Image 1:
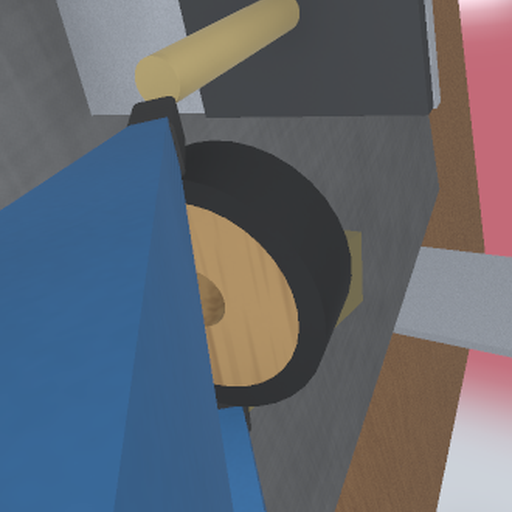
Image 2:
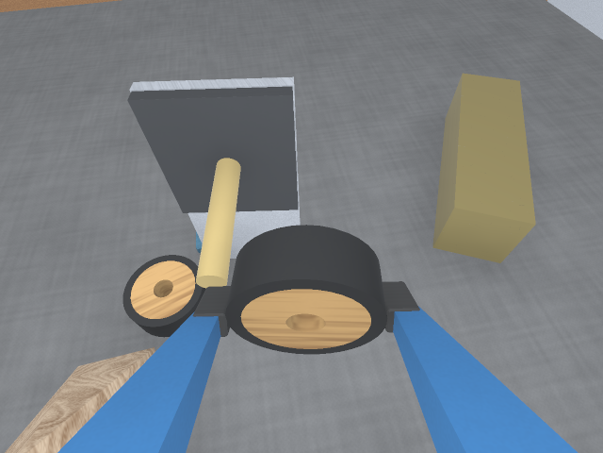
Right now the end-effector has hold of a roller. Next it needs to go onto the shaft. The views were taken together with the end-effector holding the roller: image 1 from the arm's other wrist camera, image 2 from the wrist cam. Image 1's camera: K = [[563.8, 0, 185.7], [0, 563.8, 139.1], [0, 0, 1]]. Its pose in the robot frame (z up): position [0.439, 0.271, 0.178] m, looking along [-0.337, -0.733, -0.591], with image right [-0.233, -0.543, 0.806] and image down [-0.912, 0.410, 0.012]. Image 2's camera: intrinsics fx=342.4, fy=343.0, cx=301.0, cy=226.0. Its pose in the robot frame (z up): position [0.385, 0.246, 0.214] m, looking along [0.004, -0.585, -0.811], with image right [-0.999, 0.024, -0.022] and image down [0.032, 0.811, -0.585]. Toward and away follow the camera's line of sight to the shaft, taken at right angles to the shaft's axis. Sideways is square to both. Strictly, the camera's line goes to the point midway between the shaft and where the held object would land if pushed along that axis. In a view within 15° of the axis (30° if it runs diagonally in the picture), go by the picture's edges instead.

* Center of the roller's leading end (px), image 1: (236, 245)
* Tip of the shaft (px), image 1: (156, 82)
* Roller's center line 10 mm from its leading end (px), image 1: (213, 275)
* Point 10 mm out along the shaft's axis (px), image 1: (121, 102)
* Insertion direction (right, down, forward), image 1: [0.54, -0.40, 0.73]
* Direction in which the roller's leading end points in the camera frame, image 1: [0.47, -0.36, 0.81]
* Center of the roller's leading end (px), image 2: (307, 270)
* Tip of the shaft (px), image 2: (211, 282)
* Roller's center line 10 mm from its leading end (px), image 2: (306, 301)
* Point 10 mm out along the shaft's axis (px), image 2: (207, 312)
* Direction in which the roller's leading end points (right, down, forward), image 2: [0.03, -0.75, 0.66]
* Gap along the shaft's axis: 2.5 mm
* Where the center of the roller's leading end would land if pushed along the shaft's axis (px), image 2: (307, 263)
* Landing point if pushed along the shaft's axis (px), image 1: (242, 238)

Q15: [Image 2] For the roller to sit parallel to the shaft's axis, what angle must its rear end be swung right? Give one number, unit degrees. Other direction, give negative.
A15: 4

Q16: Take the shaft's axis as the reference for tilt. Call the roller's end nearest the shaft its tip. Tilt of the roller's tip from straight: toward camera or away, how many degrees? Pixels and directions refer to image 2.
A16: Away, 5°

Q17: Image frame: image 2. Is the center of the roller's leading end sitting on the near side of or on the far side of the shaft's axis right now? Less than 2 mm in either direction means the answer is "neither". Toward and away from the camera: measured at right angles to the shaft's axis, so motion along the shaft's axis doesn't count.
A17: Near side

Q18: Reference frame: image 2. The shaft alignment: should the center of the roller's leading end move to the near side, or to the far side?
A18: Far side

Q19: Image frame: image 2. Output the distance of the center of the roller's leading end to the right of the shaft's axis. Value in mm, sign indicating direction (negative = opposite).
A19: 29.1

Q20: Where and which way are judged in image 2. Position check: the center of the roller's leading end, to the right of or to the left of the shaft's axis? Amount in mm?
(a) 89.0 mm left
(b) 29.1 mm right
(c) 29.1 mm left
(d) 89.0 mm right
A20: b

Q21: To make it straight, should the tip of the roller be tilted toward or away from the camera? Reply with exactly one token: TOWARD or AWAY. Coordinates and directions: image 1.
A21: TOWARD

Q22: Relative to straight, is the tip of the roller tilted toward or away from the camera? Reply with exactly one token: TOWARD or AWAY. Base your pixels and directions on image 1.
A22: AWAY
